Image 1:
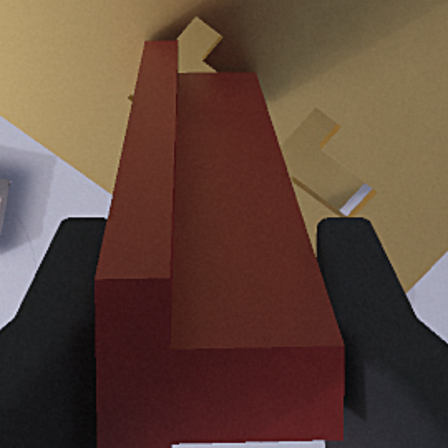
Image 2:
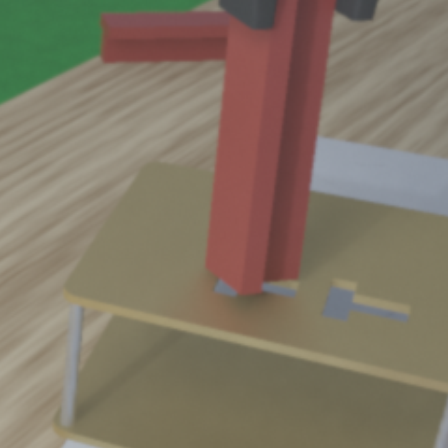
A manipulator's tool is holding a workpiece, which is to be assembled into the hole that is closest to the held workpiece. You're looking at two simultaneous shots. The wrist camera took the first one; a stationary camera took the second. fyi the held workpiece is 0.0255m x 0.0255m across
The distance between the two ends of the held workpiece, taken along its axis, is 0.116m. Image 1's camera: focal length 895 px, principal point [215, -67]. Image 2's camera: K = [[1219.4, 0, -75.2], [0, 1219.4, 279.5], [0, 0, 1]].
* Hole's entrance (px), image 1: [204, 90]
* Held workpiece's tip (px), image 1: [200, 94]
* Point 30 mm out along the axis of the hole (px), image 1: [202, 151]
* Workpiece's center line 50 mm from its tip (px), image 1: [205, 170]
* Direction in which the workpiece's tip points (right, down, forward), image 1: [-0.03, -0.09, 1.00]
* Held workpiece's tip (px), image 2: [256, 277]
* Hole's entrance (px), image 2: [257, 281]
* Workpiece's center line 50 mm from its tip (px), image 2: [273, 133]
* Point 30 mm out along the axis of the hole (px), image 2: [271, 202]
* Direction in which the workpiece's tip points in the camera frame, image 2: [-0.01, 0.92, 0.38]
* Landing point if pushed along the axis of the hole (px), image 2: [255, 281]
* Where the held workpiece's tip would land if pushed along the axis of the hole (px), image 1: [200, 90]

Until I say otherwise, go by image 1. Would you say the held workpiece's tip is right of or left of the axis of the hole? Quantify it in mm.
Left, 0.9 mm

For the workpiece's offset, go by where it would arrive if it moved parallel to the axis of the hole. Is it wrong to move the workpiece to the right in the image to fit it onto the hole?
No

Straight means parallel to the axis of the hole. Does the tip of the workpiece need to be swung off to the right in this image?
Yes.

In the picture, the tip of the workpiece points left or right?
left

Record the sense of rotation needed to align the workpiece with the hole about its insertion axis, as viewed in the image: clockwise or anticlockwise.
clockwise

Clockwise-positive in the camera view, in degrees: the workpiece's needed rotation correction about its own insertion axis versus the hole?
39°

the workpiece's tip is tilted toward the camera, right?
no

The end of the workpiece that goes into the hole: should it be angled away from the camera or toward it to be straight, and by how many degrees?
Toward the camera, 9°

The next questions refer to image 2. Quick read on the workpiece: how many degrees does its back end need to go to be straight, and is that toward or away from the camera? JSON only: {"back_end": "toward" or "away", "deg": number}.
{"back_end": "toward", "deg": 8}

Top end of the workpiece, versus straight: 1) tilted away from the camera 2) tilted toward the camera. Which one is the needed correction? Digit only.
2
